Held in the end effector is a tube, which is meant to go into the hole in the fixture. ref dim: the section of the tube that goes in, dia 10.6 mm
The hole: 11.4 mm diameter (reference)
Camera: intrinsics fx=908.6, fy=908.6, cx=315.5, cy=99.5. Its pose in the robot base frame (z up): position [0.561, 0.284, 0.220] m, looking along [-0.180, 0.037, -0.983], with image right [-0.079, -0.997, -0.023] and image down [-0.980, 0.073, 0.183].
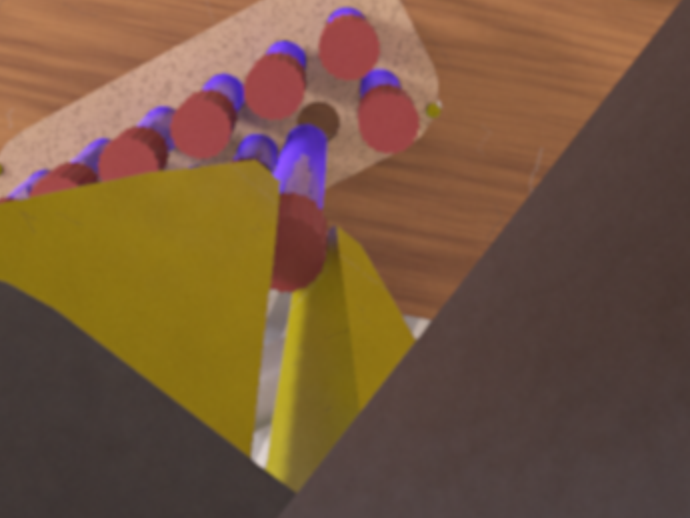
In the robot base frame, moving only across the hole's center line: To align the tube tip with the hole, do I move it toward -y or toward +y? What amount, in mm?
3 mm -y

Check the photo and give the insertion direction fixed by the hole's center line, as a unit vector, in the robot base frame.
[0.00, 0.00, -1.00]

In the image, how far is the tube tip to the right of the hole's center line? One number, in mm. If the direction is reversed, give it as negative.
-3

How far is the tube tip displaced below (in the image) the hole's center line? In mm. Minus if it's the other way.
2

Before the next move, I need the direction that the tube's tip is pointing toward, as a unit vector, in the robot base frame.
[0.00, -0.01, -1.00]
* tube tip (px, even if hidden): [306, 145]
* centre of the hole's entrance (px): [318, 122]
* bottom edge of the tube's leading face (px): [306, 164]
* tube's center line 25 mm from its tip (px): [300, 172]
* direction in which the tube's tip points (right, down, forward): [0.03, -0.19, 0.98]

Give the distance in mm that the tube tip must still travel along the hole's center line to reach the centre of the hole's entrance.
Hard to tell when looking along the axis: about 6 to 31 mm. A side view would settle it.
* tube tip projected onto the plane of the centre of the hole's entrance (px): [308, 130]
